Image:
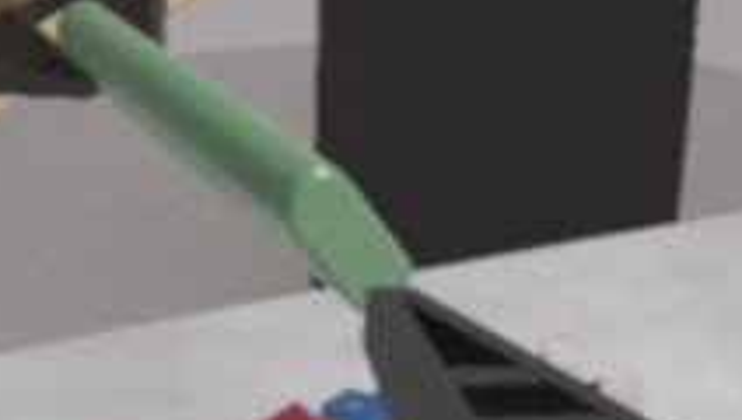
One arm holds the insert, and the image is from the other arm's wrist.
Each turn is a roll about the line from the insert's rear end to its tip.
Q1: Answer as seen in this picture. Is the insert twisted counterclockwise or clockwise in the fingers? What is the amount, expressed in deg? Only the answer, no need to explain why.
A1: 13 deg counterclockwise
